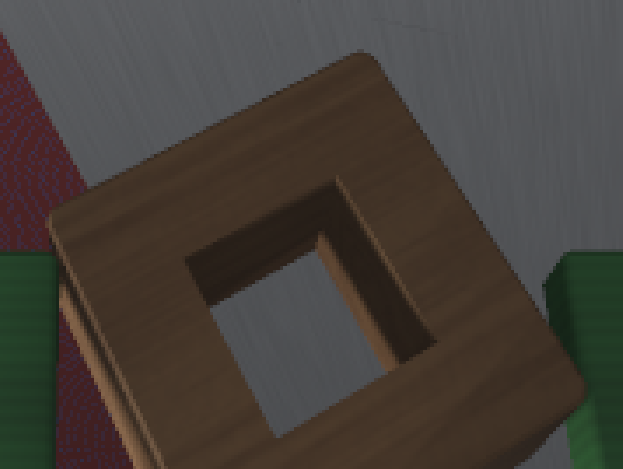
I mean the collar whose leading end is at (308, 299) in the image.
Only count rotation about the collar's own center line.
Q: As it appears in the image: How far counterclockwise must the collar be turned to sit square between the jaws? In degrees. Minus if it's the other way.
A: -27
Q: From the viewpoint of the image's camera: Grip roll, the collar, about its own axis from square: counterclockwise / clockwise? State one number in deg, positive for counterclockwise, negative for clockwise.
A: 27
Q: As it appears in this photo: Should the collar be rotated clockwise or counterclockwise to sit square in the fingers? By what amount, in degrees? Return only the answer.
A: 27° clockwise
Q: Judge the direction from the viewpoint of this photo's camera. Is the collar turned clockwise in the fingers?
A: No
